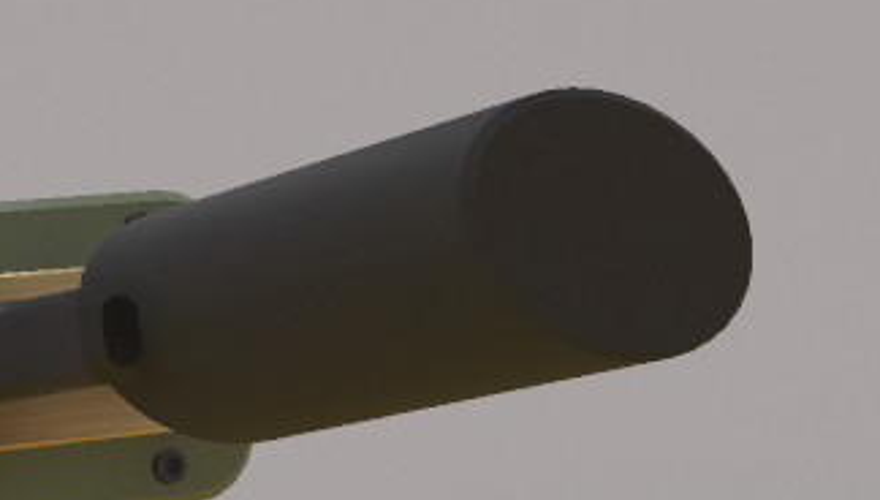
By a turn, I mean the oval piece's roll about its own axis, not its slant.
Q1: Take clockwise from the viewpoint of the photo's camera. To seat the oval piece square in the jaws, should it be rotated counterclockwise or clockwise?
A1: counterclockwise
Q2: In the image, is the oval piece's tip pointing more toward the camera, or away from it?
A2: toward
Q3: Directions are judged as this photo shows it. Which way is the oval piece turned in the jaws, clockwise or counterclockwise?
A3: clockwise
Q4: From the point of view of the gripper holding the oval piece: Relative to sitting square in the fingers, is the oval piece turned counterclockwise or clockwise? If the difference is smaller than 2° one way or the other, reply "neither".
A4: counterclockwise
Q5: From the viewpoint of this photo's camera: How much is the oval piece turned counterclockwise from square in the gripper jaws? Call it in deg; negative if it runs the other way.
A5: -17
